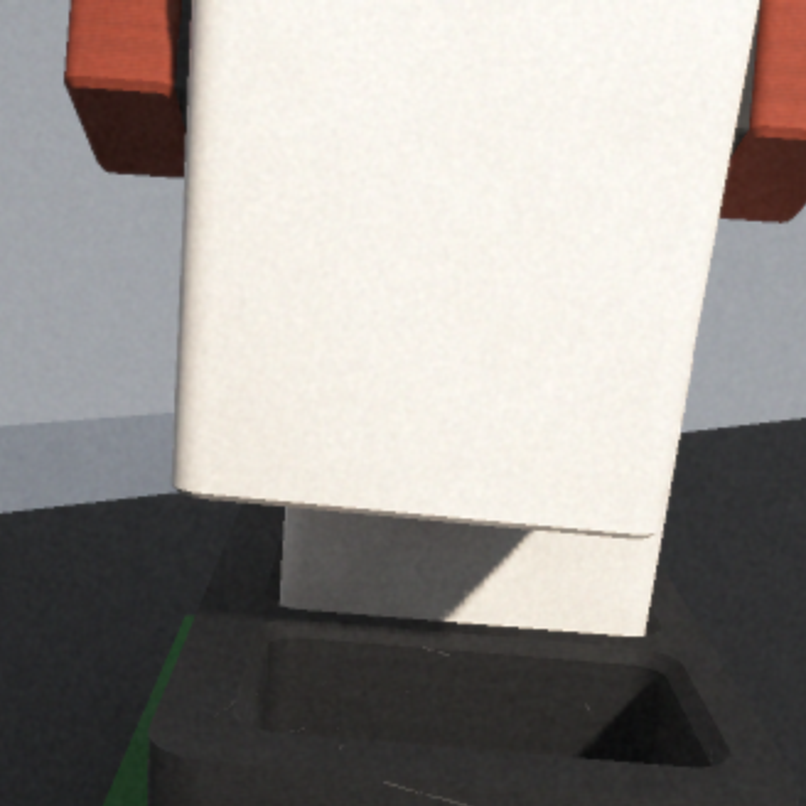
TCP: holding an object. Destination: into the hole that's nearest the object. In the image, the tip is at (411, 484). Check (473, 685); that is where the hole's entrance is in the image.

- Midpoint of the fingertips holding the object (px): (451, 159)
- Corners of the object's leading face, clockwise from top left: (211, 437), (609, 475), (656, 541), (173, 496)
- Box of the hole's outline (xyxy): [245, 622, 721, 763]
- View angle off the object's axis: 78°
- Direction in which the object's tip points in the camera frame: [-0.08, 0.91, 0.40]
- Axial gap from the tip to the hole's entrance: 26.2 mm
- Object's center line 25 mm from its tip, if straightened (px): (432, 275)
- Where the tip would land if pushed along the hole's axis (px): (392, 678)
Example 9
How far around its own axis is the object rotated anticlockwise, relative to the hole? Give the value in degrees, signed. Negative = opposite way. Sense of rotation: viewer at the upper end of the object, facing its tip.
0
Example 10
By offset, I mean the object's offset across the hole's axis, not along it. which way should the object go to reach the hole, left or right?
right
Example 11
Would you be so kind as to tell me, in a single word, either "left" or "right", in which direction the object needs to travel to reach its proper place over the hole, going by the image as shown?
right
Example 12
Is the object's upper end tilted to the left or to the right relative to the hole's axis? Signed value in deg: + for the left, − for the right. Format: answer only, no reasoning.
-1
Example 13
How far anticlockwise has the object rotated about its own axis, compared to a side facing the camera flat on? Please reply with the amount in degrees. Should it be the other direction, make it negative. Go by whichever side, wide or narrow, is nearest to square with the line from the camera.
2
